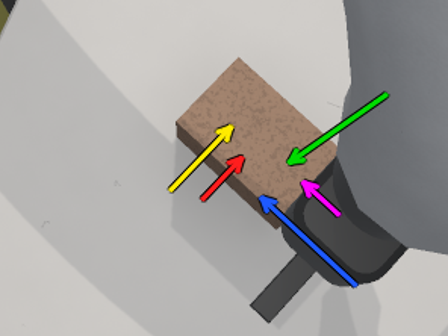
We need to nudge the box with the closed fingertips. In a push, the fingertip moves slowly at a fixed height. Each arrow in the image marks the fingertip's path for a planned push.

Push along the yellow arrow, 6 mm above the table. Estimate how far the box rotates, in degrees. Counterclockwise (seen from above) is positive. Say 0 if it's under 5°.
-37
